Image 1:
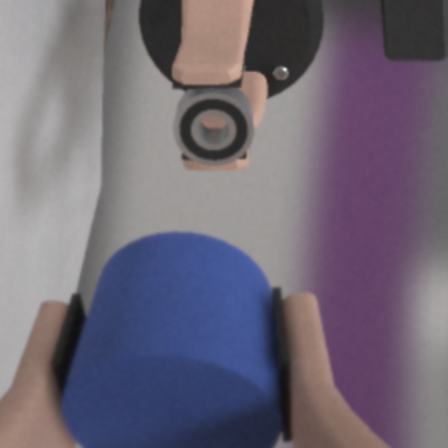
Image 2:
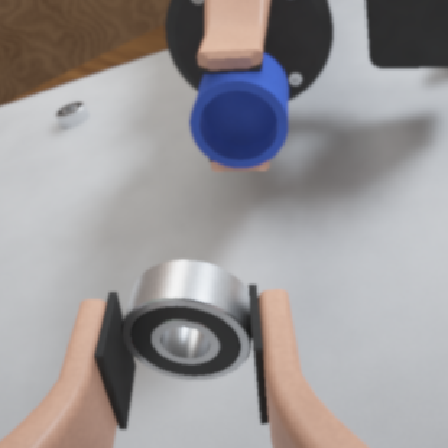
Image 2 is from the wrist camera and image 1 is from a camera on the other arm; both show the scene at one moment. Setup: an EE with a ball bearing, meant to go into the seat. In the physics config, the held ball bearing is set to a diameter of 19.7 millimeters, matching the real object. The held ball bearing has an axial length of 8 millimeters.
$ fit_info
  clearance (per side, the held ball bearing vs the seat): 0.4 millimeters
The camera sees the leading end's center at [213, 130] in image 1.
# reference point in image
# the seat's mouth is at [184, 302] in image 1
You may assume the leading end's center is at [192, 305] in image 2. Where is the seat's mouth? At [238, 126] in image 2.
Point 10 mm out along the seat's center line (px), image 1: [188, 262]
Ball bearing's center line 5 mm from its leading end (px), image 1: [214, 121]
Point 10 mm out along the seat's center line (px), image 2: [235, 145]
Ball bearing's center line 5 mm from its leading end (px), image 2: [188, 327]
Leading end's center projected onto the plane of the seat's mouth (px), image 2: [229, 120]
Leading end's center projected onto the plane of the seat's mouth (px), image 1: [198, 312]
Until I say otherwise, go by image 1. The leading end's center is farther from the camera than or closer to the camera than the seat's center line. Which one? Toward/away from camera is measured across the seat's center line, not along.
Farther
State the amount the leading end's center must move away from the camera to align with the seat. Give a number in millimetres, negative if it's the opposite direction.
-1.8
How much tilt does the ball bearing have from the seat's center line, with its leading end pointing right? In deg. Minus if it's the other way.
0.3
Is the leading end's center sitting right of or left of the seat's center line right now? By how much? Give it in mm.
2.2 mm right
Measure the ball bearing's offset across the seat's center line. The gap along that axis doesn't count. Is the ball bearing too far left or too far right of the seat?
right
